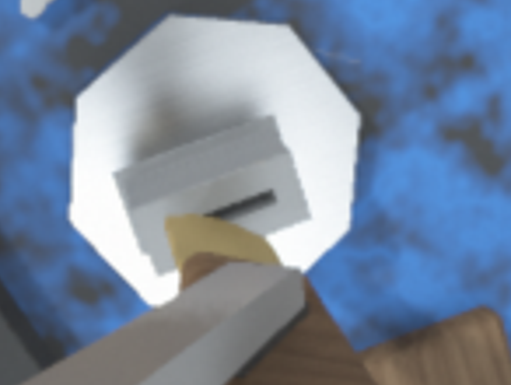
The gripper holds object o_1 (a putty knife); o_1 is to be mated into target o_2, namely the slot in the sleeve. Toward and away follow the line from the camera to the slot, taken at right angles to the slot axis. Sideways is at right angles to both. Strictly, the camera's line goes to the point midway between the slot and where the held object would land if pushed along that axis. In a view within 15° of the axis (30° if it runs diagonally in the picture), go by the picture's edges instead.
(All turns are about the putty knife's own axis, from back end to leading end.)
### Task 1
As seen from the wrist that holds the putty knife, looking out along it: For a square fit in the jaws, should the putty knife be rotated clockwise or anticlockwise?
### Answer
anticlockwise

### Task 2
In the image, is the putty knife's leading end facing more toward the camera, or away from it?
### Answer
away

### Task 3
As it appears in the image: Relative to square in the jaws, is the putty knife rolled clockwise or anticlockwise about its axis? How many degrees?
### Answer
20° clockwise
